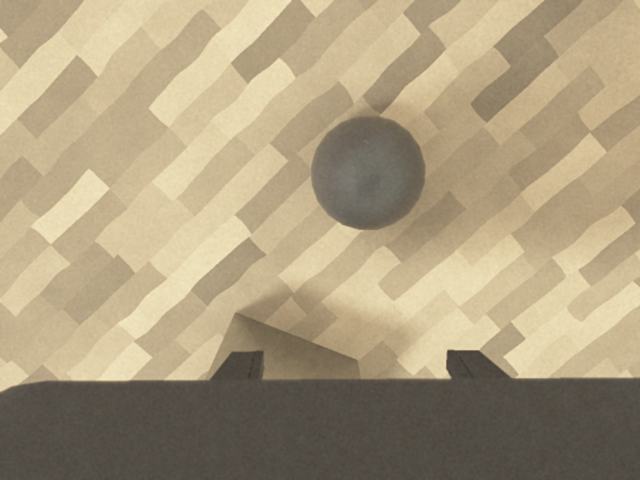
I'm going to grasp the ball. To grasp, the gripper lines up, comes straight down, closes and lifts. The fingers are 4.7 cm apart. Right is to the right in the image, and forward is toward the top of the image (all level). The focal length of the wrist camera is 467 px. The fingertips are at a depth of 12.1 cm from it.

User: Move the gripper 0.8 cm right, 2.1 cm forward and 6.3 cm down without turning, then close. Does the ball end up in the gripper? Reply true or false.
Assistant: false

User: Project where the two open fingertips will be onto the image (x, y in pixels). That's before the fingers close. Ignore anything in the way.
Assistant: (302, 231) and (426, 230)
